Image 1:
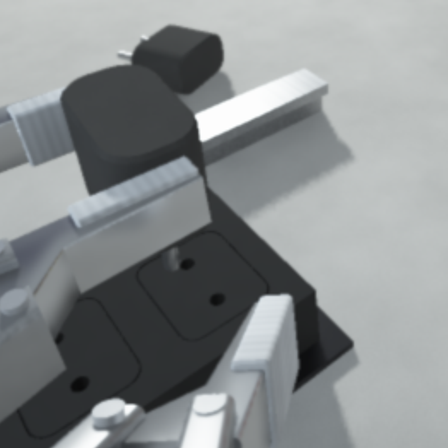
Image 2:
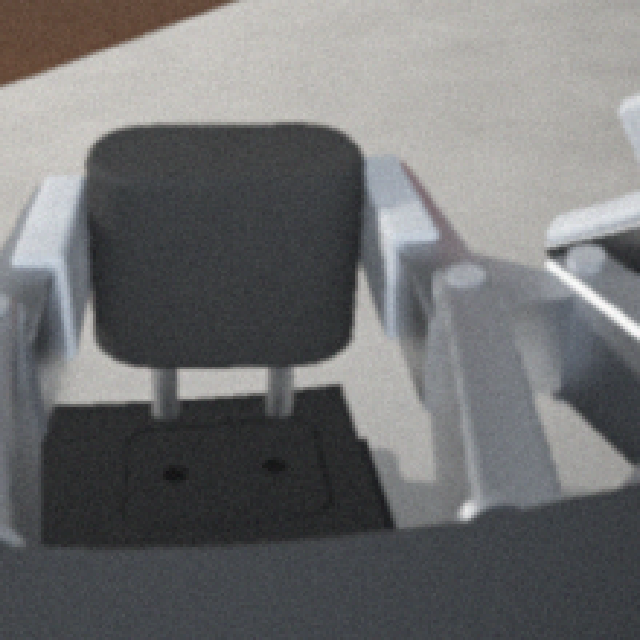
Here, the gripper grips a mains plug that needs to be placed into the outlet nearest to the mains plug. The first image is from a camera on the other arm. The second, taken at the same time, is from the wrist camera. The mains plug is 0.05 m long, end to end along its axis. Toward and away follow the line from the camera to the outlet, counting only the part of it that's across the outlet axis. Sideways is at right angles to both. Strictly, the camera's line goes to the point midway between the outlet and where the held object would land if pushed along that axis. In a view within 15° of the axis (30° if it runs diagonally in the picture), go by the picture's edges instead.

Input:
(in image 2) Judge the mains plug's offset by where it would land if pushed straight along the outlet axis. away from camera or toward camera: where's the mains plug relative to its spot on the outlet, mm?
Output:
toward camera, 10.2 mm
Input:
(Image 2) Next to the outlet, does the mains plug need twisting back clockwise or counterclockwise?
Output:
counterclockwise
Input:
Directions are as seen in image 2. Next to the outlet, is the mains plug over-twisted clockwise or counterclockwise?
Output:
clockwise
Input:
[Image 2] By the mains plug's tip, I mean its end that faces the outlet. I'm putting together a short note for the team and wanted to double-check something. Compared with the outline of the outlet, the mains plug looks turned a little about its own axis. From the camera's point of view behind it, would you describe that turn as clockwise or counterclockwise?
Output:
Clockwise
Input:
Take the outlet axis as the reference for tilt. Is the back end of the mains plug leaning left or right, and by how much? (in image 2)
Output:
Right, 3°
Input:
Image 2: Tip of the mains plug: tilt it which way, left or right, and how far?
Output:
3° to the right
